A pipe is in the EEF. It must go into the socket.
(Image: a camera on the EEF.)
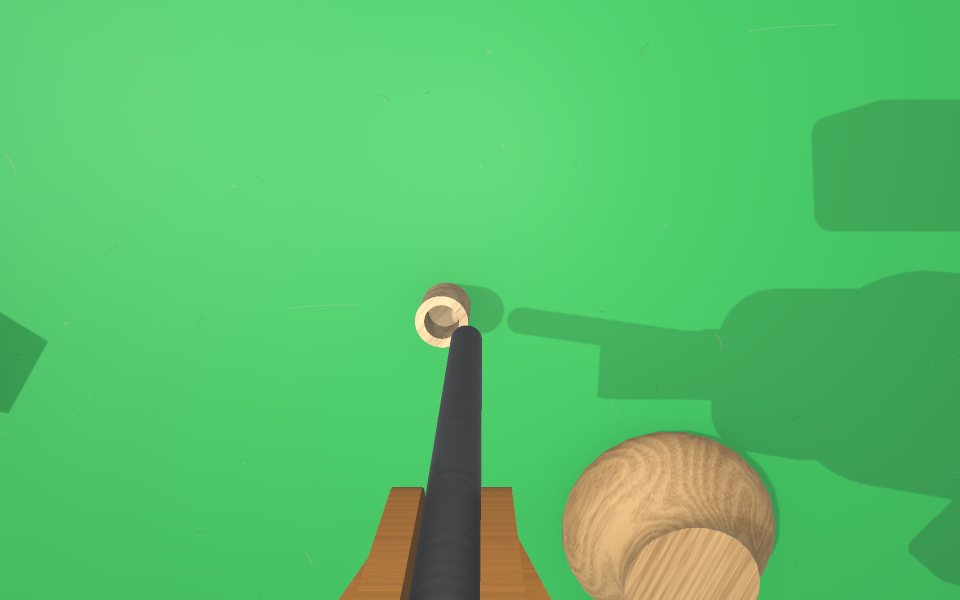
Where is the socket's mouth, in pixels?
(441, 322)
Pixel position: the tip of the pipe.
(466, 340)
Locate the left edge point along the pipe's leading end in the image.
(451, 337)
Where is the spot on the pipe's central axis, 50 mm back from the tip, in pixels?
(459, 425)
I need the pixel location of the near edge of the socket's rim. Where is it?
(445, 305)
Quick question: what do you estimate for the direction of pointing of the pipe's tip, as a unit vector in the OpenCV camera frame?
[0.01, -0.25, 0.97]
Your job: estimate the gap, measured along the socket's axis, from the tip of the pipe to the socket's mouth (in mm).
8.9 mm
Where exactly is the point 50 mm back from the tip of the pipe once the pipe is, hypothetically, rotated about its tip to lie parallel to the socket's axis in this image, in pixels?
(454, 423)
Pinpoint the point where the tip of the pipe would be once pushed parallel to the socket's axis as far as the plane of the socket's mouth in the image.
(467, 330)
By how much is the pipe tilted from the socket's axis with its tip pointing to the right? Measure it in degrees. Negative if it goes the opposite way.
-1
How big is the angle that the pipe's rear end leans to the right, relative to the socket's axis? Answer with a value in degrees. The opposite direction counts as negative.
1
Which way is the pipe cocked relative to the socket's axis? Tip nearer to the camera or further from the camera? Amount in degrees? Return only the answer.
0 degrees
